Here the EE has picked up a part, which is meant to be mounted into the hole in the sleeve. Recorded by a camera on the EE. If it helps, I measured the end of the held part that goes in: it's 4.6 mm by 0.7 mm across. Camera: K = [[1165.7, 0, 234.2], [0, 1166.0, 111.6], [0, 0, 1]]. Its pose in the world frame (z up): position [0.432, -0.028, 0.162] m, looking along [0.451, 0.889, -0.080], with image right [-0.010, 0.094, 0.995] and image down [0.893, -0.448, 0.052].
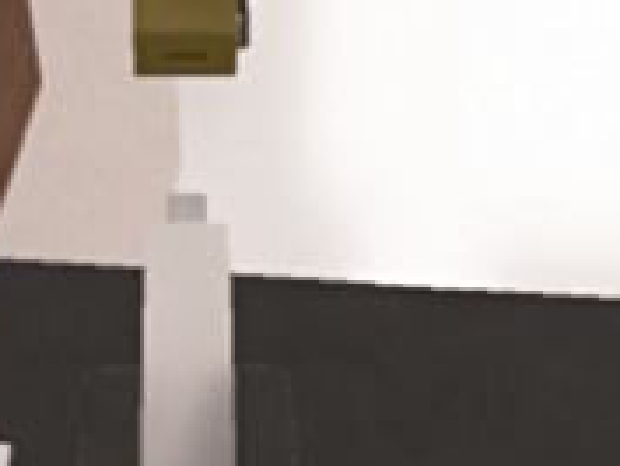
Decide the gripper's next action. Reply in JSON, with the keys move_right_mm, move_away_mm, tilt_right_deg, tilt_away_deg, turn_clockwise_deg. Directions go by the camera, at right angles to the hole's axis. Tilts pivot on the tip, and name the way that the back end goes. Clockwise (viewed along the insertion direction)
{"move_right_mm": 0.0, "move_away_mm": 0.0, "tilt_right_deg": 0, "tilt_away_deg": 0, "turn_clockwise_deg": 0}

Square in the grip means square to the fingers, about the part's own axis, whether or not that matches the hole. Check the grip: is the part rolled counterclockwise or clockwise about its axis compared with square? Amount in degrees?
Unclear from this view: somewhere between 15° clockwise and 20° counterclockwise. I'd look again from closer, or from another side.

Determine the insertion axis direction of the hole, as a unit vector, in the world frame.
[-0.45, 0.88, -0.12]

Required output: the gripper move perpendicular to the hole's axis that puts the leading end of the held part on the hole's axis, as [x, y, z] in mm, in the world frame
[0.0, 0.0, 0.0]

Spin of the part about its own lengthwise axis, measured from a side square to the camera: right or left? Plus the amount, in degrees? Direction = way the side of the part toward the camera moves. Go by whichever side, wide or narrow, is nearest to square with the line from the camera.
Unclear from this view: somewhere between 22° left and 13° right. I'd look again from closer, or from another side.

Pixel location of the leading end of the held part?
(186, 194)

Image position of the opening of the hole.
(185, 56)

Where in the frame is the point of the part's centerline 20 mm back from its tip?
(187, 356)

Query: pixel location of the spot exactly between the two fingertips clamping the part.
(187, 396)

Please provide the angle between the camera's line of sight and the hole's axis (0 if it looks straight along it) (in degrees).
51°

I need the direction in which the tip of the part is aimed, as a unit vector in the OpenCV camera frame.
[-0.03, -0.81, 0.59]

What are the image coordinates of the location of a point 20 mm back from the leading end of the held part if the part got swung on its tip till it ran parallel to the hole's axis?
(187, 356)

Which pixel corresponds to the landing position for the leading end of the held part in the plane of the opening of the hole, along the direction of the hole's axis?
(185, 56)
